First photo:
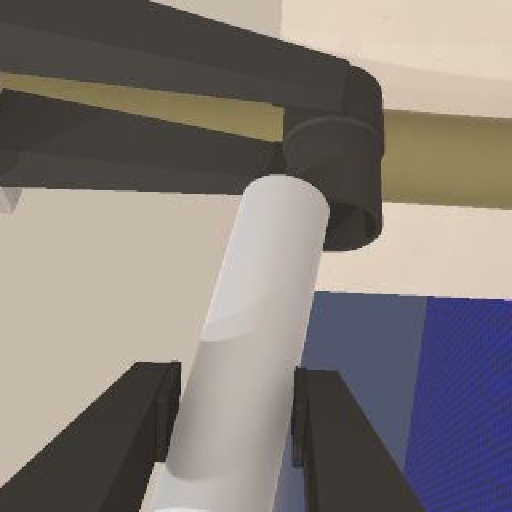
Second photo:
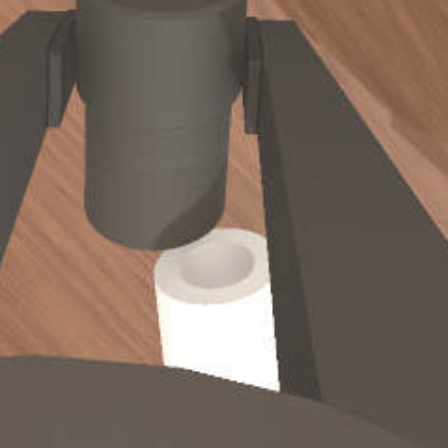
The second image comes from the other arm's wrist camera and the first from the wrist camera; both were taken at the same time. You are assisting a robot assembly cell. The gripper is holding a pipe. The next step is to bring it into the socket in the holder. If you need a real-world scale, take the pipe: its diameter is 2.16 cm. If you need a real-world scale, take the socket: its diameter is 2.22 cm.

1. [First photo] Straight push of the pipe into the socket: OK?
No. Swing the pipe's tail end 8 degrees to the right and 9 degrees away from the viewer, pivoting on its tip. Move the pipe 12 mm to the right and 12 mm away from the viewer. Then guide it straight in.
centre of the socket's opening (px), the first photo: [334, 226]
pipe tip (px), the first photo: [285, 206]
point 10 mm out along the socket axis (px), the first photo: [334, 259]
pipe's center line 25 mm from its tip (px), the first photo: [266, 287]
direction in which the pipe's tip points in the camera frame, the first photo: [0.13, -0.76, 0.63]
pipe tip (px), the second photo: [216, 264]
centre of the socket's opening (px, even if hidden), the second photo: [155, 200]
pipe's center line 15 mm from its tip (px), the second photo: [224, 341]
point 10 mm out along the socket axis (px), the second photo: [153, 244]
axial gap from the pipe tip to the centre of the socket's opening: 2 mm
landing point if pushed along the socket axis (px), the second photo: [217, 253]
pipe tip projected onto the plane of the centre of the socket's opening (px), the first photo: [286, 199]
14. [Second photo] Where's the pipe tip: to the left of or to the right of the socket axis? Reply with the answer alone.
right
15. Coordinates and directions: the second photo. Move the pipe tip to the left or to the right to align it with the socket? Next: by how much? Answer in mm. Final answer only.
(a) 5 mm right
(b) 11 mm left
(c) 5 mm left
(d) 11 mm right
b
